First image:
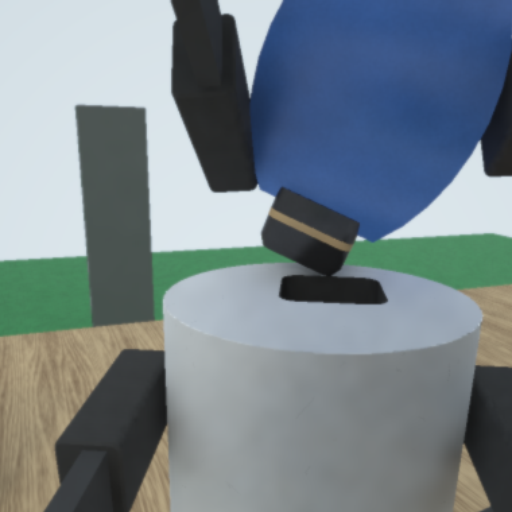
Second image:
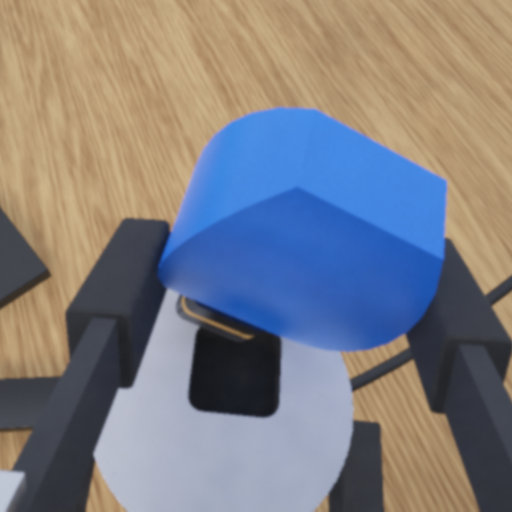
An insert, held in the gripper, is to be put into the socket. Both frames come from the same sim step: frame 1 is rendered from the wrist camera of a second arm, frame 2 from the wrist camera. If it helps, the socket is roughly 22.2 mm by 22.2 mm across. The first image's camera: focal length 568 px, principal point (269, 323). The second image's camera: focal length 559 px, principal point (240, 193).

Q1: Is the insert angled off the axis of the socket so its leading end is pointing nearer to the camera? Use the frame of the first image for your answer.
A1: no

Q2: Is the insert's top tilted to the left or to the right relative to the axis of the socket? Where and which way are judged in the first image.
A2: right

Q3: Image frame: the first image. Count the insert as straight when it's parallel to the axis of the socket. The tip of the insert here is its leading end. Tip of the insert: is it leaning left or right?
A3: Left.

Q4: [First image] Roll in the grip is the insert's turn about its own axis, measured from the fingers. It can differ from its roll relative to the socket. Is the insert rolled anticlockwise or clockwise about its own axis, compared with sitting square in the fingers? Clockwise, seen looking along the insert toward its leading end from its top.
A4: clockwise

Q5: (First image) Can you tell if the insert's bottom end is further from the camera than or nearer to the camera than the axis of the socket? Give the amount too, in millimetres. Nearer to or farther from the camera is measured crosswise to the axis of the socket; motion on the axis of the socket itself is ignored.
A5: further, 16.6 mm

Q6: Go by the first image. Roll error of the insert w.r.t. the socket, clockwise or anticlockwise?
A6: clockwise
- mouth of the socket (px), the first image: (331, 288)
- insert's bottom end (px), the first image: (301, 253)
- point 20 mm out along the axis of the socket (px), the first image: (337, 193)
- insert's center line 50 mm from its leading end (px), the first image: (398, 38)
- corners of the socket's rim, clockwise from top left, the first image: (282, 274), (377, 278), (390, 305), (277, 300)
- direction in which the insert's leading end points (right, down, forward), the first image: [-0.38, 0.84, 0.40]
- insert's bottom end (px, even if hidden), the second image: (216, 295)
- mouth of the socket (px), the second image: (236, 368)
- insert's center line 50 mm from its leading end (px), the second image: (321, 222)
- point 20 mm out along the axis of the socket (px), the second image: (242, 339)
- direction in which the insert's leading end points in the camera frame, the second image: [-0.42, 0.42, 0.80]
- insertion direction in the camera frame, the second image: [-0.08, 0.57, 0.82]
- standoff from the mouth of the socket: 4.0 mm
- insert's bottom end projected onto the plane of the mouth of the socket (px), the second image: (215, 302)
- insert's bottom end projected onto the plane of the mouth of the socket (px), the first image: (301, 269)

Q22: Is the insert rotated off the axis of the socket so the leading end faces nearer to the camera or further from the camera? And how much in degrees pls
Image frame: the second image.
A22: further, 4.1°

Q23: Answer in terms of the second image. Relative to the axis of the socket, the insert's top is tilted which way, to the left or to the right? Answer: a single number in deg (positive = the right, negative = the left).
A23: 21.4

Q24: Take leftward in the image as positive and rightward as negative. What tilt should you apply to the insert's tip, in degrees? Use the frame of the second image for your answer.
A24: -21.4°
